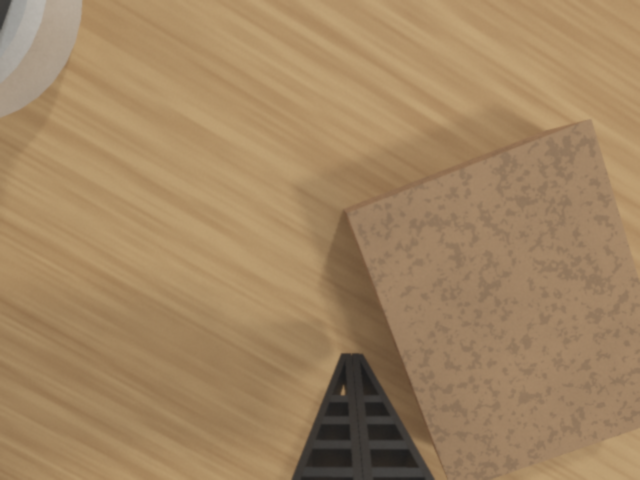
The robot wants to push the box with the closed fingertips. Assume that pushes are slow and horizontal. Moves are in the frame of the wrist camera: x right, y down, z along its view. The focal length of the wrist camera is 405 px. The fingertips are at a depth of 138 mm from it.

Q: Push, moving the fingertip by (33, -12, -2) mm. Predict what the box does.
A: It slides along with almost no turn.
